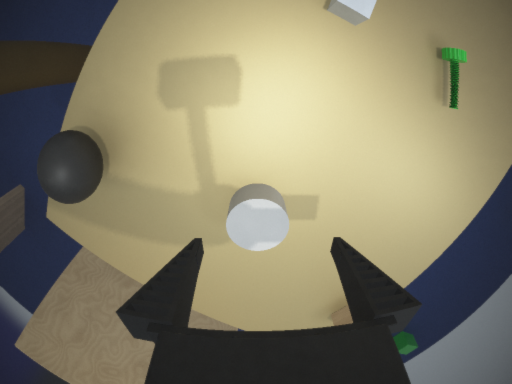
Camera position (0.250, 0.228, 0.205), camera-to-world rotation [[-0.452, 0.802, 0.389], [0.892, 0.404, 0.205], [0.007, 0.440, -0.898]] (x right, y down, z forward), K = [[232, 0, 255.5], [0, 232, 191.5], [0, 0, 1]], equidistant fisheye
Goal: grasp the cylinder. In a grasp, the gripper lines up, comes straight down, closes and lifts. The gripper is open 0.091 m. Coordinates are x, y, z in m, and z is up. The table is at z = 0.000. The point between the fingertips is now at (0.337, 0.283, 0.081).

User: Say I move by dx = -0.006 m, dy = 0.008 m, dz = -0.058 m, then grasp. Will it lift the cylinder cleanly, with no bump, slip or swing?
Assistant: No.

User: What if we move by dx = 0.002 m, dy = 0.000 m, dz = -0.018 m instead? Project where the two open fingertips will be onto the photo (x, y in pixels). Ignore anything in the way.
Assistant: (206, 233) and (324, 232)

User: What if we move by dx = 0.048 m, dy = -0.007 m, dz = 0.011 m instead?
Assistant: (173, 290) and (290, 294)

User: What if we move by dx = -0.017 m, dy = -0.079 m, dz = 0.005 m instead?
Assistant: (102, 183) and (239, 182)

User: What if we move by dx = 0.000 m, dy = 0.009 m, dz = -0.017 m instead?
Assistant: (217, 236) and (334, 234)
